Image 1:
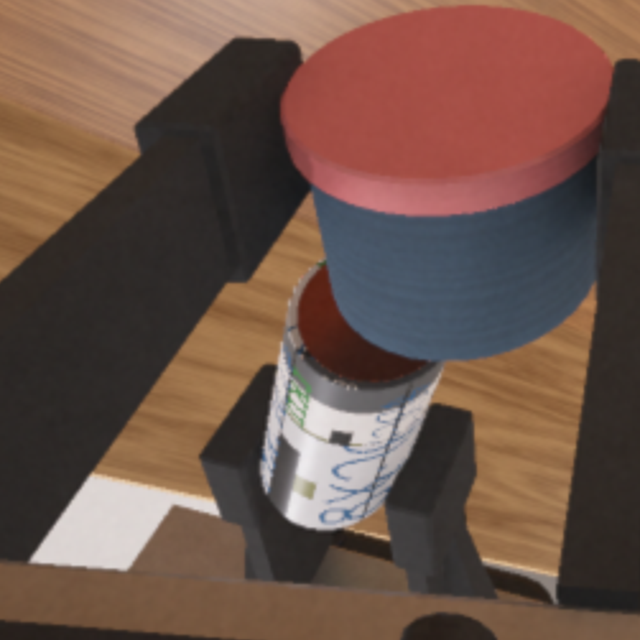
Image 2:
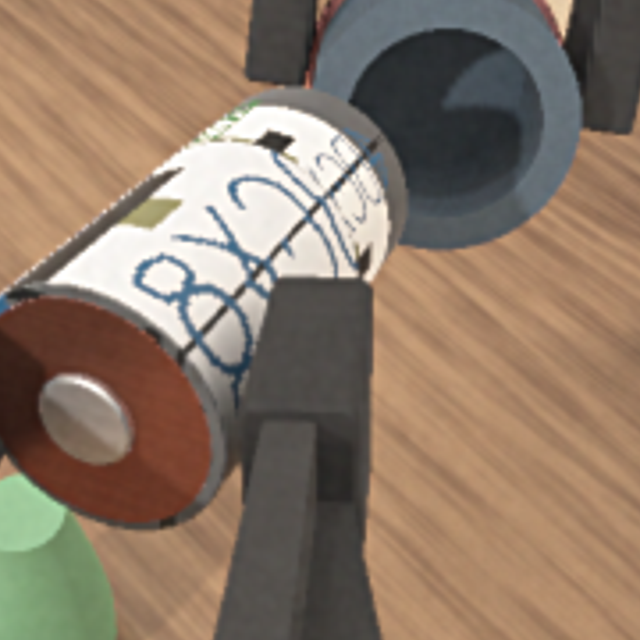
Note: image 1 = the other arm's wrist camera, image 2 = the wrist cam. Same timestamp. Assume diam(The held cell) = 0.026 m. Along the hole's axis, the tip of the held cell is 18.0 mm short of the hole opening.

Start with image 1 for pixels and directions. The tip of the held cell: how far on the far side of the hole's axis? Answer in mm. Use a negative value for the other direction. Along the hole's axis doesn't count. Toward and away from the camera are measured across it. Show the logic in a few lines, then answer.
Image 1: tip at [376, 310], hole at [470, 252]
Image 2: tip at [307, 187], hole at [444, 126]
Let g be the gap along the axis, d the offset away from image 1's camera, and s the offset to the right in image 1
s ≈ -14.3 mm
In image 1 it looks 6.7 mm out along the axis: 0.73 g - 0.68 d - 0.06 s = 6.7
In image 2 it looks 4.3 mm out along the axis: 0.32 g + 0.71 d + 0.62 s = 4.3
Solving: g = 17.8 mm, d = 10.5 mm
So: 10.5
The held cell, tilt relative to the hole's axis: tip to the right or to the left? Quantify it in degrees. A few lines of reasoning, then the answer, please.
Tip at [376, 310]
50 mm back along its center line: [335, 456]
If it were straight, that would be at [410, 499]
The difference has a component of 72.7 px to the left
At about 5.7 px/mm, that's 72.7 / 5.7 = 12.8 mm
Its back end leans asin(12.8 / 50) = 15° that way, so its tip points to the right
So: right, 15°
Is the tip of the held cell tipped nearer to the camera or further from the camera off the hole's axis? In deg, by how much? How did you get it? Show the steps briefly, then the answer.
Tip at [376, 310]
50 mm back along its center line: [335, 456]
If it were straight, that would be at [410, 499]
The difference has a component of 52.6 px further from the camera
At about 4.82 px/mm, that's 52.6 / 4.82 = 10.9 mm
Its back end leans asin(10.9 / 50) = 13° that way, so its tip points nearer to the camera
So: nearer, 13°
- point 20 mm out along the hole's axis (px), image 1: [479, 349]
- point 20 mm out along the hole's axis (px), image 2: [453, 179]
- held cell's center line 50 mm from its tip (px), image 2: [90, 415]
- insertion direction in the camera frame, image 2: [0.03, -0.44, 0.90]
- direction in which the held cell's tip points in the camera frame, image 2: [0.36, -0.47, 0.81]
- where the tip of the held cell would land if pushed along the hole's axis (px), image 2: [314, 139]
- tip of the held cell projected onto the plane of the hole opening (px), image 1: [361, 223]
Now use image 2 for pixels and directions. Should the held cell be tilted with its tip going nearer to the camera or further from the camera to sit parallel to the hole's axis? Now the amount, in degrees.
further, 3°
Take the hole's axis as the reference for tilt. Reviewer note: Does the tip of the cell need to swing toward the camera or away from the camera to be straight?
The tip needs to swing 3° away from the camera.
